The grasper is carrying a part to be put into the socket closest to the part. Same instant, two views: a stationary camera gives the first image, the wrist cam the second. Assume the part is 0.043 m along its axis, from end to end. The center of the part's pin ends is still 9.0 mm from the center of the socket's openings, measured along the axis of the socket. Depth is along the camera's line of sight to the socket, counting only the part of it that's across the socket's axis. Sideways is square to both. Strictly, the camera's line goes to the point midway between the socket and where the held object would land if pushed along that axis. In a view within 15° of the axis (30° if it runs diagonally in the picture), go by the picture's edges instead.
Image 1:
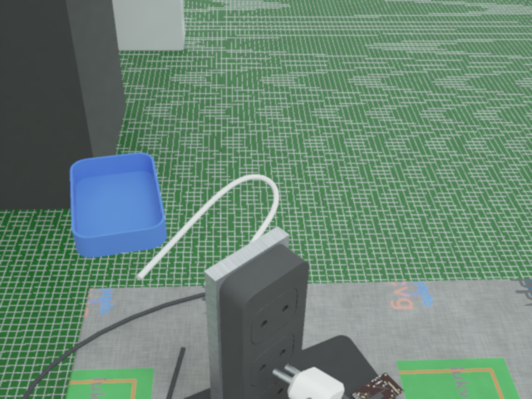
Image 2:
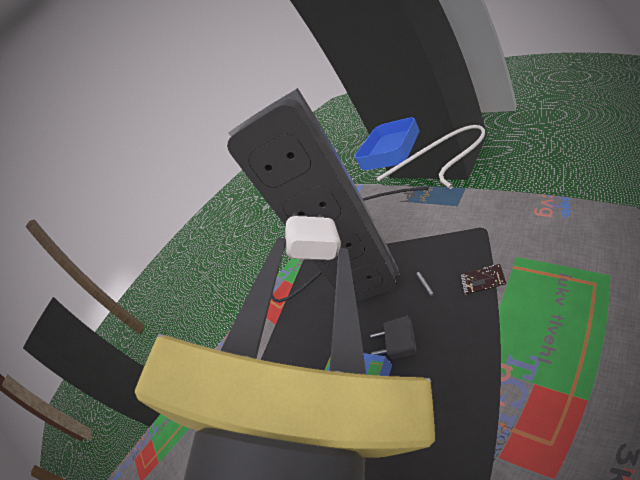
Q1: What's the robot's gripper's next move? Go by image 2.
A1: Swing the part's back end 9° left and 7° away from the camera, pivoting on its tip. Roll it 38° counterclockwise, as seen from its back end. Shift the part 2.5 mm right. Then push it straight in.
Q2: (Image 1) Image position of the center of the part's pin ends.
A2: (279, 368)
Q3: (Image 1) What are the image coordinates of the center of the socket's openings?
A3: (272, 360)
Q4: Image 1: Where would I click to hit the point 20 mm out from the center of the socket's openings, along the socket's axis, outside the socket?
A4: (293, 378)
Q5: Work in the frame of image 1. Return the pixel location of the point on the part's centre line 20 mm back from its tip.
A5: (304, 383)
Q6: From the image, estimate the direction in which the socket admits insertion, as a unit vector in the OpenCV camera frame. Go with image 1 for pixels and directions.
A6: [-0.68, -0.47, 0.56]
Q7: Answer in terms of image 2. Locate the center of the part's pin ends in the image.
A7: (307, 215)
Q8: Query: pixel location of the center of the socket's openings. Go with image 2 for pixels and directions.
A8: (312, 209)
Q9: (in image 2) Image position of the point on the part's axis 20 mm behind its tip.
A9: (310, 230)
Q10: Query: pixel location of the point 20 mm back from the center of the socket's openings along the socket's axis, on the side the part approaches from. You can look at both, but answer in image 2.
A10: (309, 224)
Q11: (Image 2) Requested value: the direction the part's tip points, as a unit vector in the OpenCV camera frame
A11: [-0.12, -0.56, 0.82]
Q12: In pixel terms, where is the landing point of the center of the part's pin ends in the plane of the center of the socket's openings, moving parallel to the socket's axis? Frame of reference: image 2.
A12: (308, 209)
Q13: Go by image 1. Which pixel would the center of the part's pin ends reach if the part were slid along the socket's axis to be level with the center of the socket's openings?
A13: (270, 360)
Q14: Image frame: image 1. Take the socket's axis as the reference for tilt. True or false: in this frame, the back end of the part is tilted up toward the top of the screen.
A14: True
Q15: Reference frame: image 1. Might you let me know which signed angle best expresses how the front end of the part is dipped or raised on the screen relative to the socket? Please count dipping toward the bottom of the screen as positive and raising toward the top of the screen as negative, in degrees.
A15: +10°
